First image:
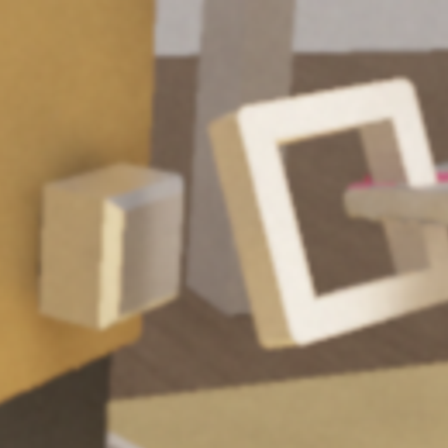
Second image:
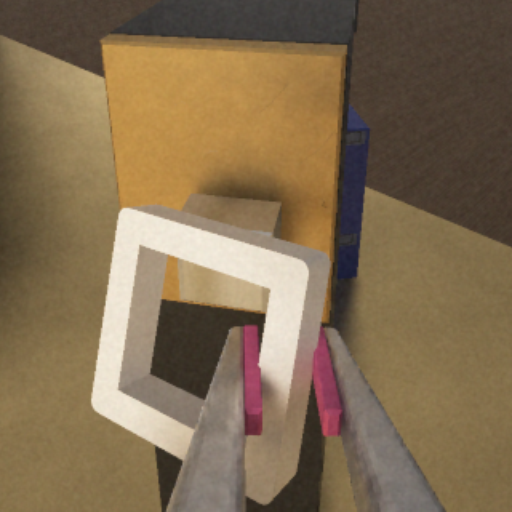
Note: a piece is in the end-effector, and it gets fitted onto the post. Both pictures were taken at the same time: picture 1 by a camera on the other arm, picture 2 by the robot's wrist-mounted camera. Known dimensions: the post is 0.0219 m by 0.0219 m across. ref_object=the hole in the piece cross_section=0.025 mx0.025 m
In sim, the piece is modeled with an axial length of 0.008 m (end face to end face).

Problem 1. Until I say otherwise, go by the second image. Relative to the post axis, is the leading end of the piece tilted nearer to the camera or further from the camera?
Further
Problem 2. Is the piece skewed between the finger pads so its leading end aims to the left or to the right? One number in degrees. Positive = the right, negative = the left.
31
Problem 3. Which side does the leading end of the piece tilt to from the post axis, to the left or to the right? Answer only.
Right
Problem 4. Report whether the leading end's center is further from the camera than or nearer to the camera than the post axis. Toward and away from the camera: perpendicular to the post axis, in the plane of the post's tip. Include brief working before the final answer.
The second image: leading end at (217, 329), post at (222, 273)
The first image: leading end at (320, 214), post at (151, 253)
Let g be the gap along the axis, d the offset away from the second image's camera, and s the offset to the right in the second image
s ≈ 2.9 mm
In the second image it looks 8.8 mm out along the axis: 0.65 g + 0.76 d - 0.01 s = 8.8
In the first image it looks -12.3 mm across the axis (down is positive): 1.0 d - 0.04 s = -12.3
Solving: g = 27.8 mm, d = -12.2 mm
Answer: Nearer
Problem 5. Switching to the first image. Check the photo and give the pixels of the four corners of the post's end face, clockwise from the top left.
(122, 211), (183, 191), (177, 292), (117, 317)
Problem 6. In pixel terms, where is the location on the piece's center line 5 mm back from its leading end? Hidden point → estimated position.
(340, 209)
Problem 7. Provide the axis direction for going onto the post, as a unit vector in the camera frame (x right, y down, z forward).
[-0.84, -0.16, 0.51]
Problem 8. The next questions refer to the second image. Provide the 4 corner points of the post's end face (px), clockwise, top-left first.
(181, 235), (261, 244), (261, 310), (185, 300)
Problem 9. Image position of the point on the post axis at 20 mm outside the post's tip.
(196, 339)
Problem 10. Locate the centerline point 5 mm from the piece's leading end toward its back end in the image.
(200, 337)
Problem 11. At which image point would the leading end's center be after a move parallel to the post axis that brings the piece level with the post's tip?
(250, 236)
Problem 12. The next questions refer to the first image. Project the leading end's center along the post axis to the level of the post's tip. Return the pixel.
(175, 183)
